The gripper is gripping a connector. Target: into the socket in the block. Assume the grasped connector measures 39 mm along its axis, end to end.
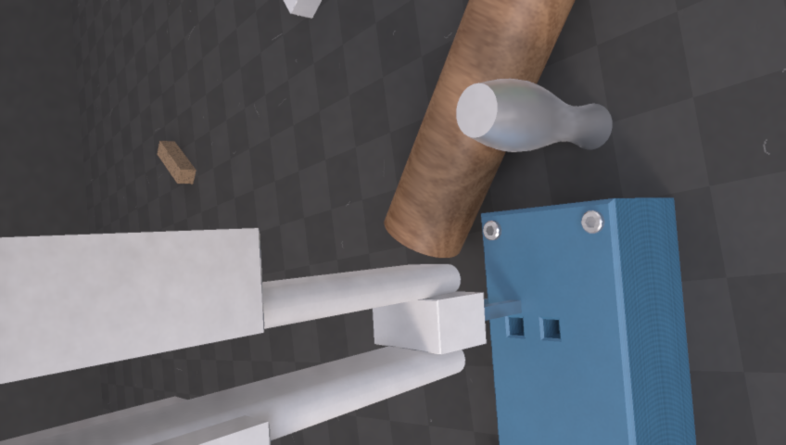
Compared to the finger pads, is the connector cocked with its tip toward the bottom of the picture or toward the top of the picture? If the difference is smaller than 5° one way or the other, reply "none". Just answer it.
none
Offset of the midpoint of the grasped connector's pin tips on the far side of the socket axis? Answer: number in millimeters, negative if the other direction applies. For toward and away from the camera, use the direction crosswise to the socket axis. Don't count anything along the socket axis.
9.2
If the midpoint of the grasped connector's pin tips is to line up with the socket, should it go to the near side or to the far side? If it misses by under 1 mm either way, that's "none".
near side
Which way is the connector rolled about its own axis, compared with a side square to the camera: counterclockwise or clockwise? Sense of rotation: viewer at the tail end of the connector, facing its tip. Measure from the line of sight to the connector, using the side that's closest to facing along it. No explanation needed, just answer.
clockwise
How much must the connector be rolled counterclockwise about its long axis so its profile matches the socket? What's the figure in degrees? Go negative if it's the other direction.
2
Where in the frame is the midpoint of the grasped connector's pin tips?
[499, 305]
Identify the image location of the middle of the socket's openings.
[531, 327]
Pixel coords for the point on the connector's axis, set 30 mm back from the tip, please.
[427, 318]
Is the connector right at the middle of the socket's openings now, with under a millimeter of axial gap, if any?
yes
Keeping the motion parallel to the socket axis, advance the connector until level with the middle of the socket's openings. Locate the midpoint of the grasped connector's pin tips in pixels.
[500, 305]
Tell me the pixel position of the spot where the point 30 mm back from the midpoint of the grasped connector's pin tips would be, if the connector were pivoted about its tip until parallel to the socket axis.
[427, 318]
